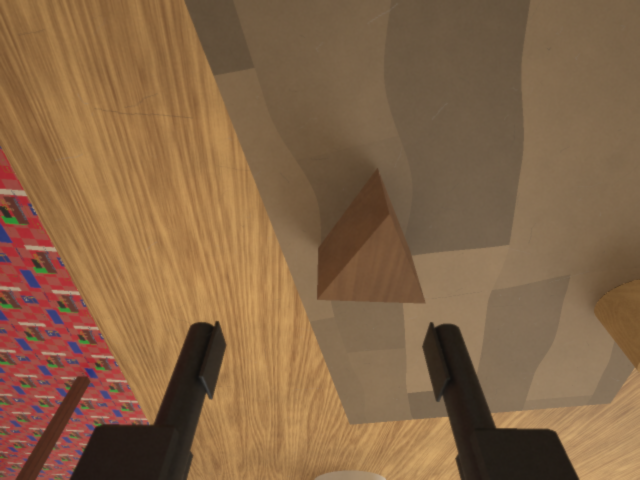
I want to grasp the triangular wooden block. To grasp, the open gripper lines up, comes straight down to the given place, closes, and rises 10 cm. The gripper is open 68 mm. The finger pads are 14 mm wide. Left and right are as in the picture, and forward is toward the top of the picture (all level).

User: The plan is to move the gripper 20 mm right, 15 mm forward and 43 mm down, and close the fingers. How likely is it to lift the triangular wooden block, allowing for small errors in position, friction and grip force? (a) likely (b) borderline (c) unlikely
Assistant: b

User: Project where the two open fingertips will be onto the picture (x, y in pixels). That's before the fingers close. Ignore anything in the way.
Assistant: (290, 220) and (458, 220)

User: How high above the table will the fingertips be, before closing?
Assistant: 20 mm
